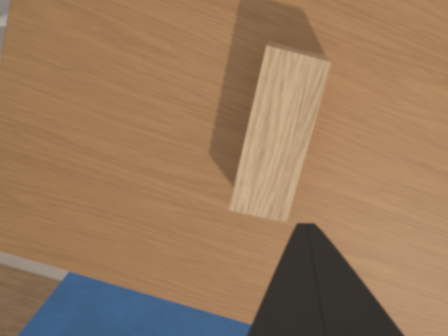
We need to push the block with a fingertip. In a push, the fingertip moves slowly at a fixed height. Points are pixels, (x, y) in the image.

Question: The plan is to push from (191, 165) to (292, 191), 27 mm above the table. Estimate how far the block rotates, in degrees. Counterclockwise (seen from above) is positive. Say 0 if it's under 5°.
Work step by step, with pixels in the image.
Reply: In the image, it goes mostly right.
The center of mass is at (277, 132).
The push's line passes below the center of mass.
Pushing right, below the center of mass, turns it counterclockwise.
Answer: 37
